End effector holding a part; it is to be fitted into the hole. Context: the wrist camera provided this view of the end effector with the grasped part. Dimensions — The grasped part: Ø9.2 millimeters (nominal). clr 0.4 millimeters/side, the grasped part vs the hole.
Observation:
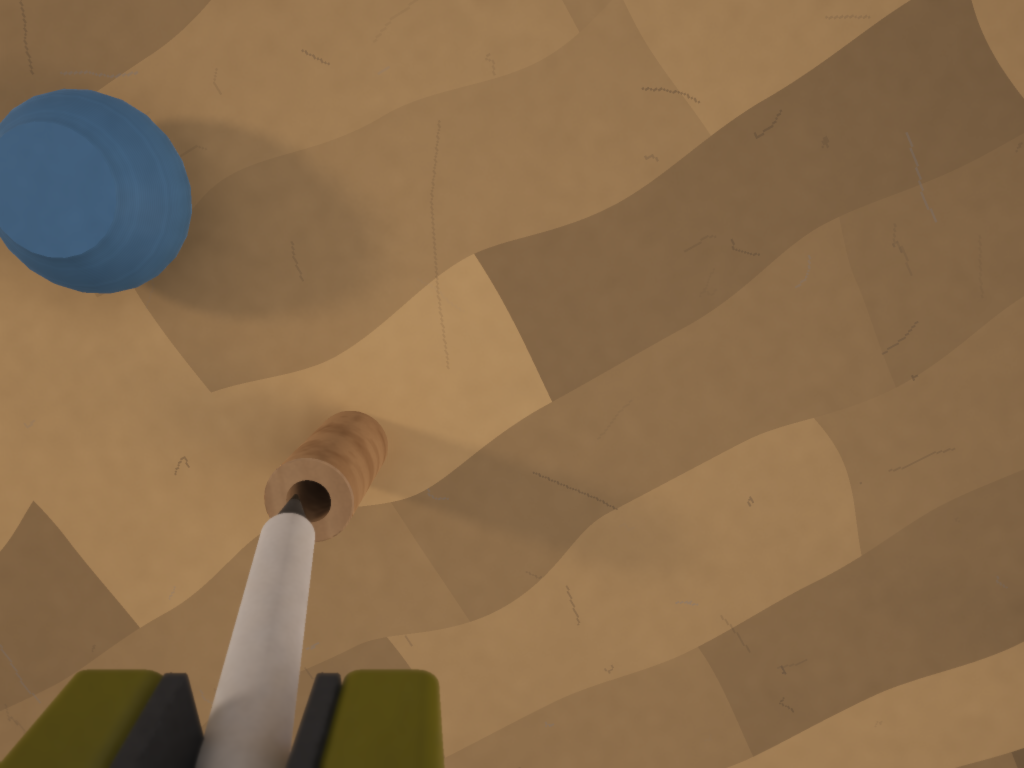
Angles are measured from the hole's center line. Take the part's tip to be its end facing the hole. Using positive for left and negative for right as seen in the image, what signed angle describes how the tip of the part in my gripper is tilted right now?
13°
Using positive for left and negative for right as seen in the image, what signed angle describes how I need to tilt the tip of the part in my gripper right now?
-13°
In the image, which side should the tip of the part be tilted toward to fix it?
Right
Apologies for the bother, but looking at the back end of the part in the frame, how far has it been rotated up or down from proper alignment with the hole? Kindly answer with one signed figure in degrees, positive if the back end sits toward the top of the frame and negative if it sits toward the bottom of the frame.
-2°
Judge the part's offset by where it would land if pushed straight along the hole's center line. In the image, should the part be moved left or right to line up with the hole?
Left
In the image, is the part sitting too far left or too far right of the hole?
Right
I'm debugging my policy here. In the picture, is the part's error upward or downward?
Upward
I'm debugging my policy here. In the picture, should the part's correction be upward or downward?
Downward
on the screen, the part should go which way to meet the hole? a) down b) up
a
